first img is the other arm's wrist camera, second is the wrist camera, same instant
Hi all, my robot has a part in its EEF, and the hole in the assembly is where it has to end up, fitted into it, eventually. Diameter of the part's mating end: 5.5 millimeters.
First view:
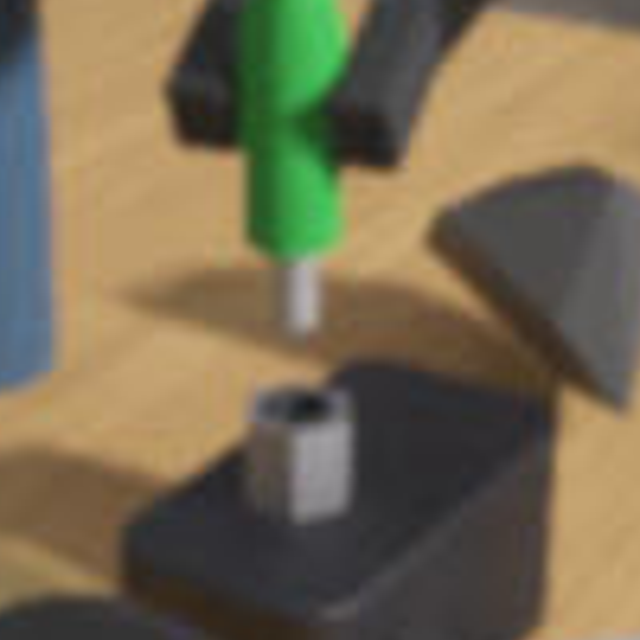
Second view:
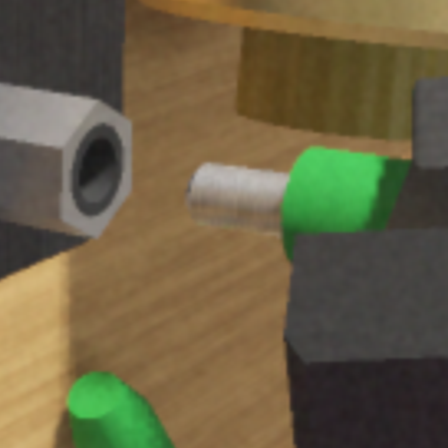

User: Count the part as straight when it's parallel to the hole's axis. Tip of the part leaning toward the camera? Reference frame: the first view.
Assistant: No
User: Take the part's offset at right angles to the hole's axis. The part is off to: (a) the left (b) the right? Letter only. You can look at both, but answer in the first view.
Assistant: a
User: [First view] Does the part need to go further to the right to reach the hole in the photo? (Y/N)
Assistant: Y
